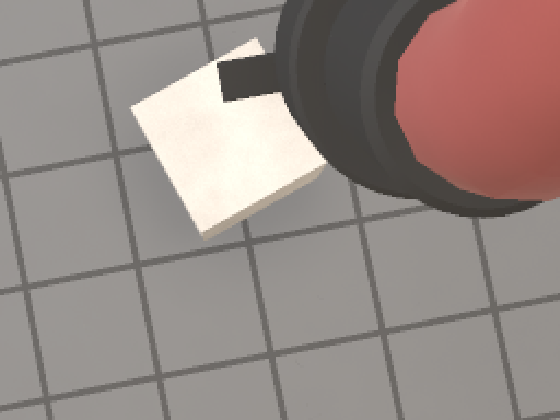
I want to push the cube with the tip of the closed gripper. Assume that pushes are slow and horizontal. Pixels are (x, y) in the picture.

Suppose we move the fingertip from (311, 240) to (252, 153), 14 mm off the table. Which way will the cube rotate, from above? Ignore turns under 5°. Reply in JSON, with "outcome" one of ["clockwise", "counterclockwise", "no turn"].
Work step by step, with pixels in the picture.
In the picture, it goes mostly up.
The center of mass is at (228, 144). Projected to the push's height, it's at (229, 149).
The push's line passes right of the center of mass.
Pushing up, right of the center of mass, turns it counterclockwise.
Answer: {"outcome": "counterclockwise"}
